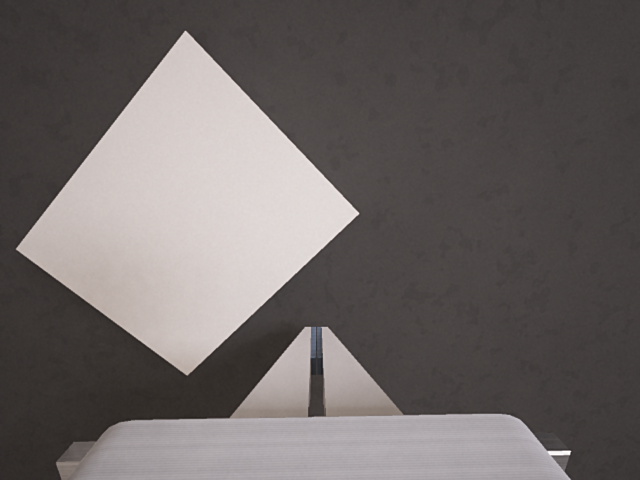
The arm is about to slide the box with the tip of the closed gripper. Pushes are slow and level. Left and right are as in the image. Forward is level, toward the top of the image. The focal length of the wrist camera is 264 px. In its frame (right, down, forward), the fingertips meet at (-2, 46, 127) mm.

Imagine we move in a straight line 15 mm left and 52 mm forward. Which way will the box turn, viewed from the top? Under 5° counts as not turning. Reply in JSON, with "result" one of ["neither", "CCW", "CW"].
{"result": "CCW"}

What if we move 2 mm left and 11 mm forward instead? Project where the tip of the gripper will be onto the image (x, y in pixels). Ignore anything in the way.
(312, 313)

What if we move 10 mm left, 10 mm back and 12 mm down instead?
(298, 337)
